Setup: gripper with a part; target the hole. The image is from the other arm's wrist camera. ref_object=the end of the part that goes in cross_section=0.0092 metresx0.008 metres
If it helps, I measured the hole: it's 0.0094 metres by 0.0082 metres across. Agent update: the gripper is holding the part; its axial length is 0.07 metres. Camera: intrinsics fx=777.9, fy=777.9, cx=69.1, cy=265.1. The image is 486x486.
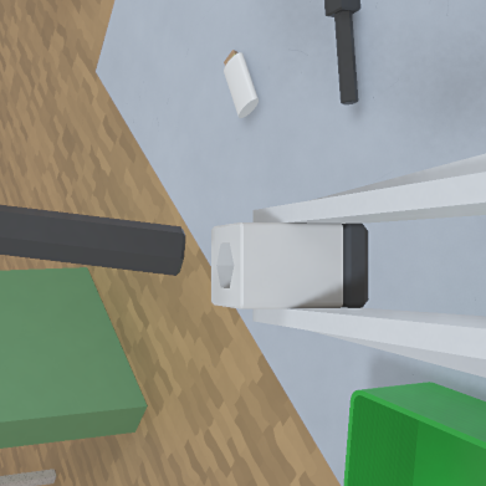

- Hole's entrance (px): (225, 265)
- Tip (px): (182, 251)
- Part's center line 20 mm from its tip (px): (71, 238)
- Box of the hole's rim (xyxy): [217, 242, 233, 288]
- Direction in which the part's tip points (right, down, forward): [0.99, 0.12, 0.00]
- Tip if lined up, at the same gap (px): (182, 265)
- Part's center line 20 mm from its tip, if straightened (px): (72, 251)
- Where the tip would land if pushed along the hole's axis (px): (224, 251)
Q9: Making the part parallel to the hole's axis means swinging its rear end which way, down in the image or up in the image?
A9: Down
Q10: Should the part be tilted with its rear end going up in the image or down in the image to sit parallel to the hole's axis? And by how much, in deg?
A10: 7° down
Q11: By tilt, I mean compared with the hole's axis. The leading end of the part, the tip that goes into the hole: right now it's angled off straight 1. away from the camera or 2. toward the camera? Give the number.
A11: 2
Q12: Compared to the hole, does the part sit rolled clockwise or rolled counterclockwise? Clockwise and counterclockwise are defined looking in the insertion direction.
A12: Clockwise
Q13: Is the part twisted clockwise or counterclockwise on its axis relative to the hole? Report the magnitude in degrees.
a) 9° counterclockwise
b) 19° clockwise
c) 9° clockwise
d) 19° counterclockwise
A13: b
